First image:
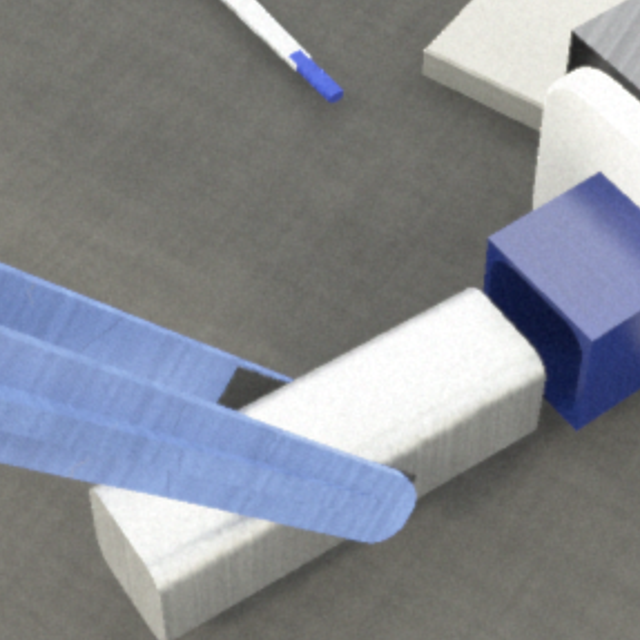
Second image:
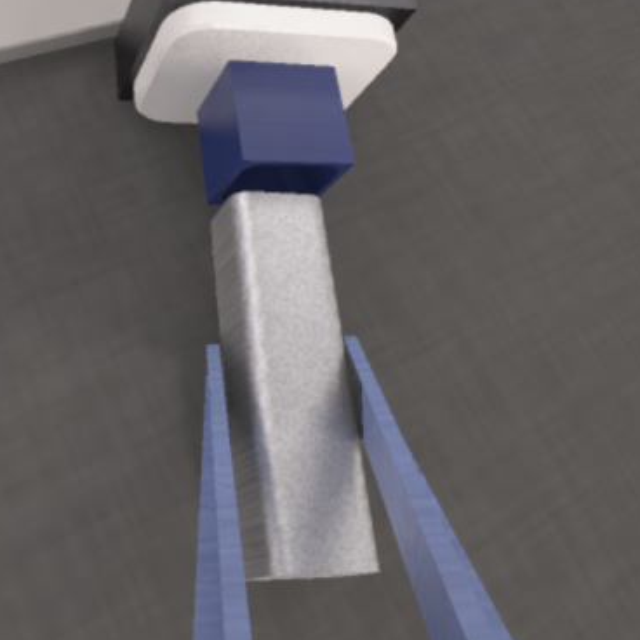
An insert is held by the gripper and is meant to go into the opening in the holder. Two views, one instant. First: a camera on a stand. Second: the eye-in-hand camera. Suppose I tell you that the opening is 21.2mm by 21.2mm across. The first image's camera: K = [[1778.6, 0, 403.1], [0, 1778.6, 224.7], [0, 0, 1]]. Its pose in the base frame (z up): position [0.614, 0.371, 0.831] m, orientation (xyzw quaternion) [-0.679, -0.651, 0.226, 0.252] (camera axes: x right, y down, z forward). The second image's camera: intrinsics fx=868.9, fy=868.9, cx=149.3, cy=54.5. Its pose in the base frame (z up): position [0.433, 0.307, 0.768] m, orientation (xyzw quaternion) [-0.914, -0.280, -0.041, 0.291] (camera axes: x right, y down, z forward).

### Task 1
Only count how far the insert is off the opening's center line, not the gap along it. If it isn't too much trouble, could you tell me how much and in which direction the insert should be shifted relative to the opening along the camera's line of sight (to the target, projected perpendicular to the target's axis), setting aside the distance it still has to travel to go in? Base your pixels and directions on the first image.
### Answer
5.3 mm toward the camera
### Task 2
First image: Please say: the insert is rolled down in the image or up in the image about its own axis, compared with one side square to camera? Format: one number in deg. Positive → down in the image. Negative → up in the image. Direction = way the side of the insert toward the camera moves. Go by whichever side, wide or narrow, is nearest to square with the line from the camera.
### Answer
-29
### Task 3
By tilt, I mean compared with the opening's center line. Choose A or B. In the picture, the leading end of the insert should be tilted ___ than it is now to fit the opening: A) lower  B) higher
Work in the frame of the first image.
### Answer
B
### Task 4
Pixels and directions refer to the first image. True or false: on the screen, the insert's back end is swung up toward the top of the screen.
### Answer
True
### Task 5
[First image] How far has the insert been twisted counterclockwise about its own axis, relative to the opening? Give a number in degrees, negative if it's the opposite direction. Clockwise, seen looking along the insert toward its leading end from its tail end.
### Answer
+1
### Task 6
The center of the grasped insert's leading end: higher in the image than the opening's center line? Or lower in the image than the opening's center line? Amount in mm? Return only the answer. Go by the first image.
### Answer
0.6 mm lower
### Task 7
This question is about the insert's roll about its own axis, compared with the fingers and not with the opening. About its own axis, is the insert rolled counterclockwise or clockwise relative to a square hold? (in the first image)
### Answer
Clockwise
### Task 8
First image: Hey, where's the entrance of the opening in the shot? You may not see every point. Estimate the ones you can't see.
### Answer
x=532, y=335
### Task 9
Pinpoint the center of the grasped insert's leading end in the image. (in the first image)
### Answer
x=501, y=359
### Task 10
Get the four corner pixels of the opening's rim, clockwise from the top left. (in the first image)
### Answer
x=493, y=249, x=585, y=340, x=571, y=420, x=485, y=331
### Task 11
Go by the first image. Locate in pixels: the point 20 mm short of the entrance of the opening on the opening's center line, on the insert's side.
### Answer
x=430, y=400
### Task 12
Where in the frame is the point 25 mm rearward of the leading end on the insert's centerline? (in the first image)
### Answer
x=368, y=433
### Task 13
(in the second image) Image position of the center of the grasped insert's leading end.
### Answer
x=264, y=212
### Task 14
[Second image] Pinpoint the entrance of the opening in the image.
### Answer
x=278, y=185
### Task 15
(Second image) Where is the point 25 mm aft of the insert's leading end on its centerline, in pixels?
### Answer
x=279, y=332
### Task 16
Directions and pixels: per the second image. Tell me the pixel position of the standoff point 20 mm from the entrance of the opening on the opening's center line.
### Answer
x=293, y=279
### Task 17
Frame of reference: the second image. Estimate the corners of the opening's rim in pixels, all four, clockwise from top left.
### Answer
x=247, y=163, x=346, y=166, x=305, y=204, x=215, y=203
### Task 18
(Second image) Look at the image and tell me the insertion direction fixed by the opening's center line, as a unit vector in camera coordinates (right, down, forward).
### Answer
[-0.08, -0.86, 0.51]
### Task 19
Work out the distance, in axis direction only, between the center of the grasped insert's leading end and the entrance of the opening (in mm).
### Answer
4.2
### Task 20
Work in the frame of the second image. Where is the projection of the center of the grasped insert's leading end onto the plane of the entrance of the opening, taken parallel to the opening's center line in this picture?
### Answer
x=261, y=194
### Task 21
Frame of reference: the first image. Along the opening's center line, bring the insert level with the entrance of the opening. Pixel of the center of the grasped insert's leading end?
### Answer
x=522, y=346
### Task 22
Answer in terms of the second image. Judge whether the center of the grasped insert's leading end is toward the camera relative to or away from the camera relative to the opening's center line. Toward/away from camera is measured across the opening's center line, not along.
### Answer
Away
